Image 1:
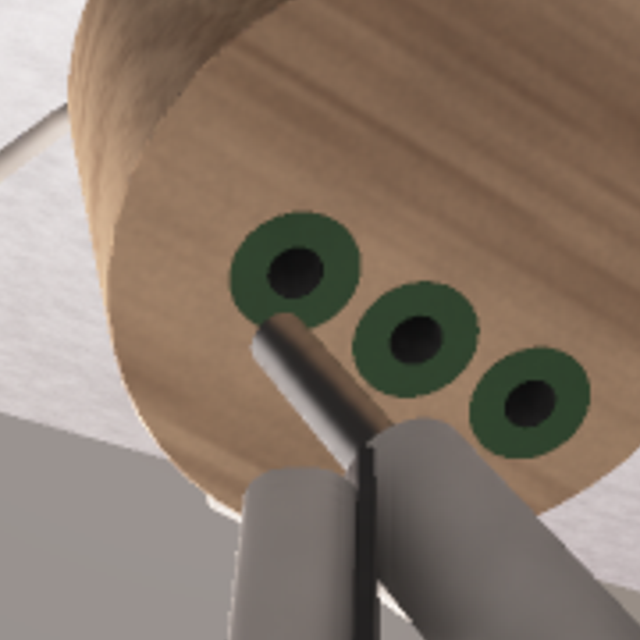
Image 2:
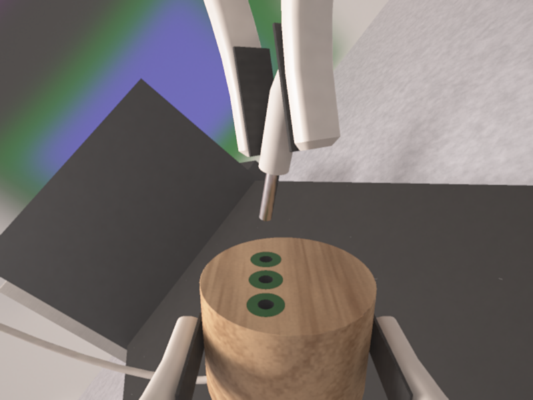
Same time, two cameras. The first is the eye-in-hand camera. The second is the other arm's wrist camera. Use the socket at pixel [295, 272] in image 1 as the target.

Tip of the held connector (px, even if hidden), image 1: x=275, y=336
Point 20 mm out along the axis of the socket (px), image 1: x=356, y=431
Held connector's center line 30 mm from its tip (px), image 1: x=511, y=612
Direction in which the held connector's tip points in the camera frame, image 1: [-0.46, -0.26, 0.85]
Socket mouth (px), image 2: x=265, y=259
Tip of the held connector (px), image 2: x=265, y=218
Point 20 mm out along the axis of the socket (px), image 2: x=265, y=199
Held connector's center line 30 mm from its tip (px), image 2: x=280, y=128
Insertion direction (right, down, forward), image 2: [0.00, 0.94, 0.34]
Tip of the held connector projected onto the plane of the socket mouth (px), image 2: x=265, y=252
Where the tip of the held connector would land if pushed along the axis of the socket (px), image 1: x=244, y=248
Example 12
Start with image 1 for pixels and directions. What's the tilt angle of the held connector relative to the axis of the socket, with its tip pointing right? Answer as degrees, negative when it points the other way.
-13.5
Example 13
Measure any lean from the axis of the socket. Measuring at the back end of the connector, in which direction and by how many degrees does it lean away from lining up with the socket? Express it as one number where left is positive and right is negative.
-13.5°
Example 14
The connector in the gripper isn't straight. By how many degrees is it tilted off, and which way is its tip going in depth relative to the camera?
4.3°, tip toward the camera
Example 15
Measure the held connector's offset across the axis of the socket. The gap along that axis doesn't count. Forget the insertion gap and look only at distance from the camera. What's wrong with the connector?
Too close to the camera.
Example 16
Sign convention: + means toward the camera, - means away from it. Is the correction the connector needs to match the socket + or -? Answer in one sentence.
The correction is -.
